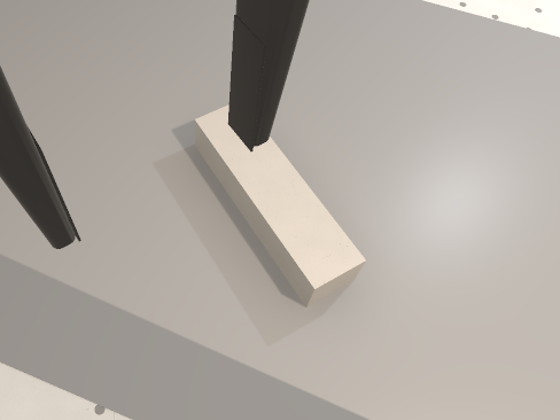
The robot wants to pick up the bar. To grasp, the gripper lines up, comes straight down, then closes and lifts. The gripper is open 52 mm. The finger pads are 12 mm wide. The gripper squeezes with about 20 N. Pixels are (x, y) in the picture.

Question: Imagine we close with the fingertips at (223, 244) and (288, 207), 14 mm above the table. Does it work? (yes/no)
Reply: no
